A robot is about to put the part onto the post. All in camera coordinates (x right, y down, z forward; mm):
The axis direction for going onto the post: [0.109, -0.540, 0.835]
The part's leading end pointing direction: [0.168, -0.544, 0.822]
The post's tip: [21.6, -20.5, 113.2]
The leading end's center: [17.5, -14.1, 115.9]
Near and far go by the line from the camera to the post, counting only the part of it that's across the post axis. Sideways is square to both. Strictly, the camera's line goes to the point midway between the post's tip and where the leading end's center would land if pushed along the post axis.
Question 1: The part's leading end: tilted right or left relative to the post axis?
right

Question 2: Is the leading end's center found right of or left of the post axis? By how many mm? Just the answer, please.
left, 5.0 mm

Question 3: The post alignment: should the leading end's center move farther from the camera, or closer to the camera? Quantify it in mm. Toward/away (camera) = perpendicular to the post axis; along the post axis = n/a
closer, 6.2 mm
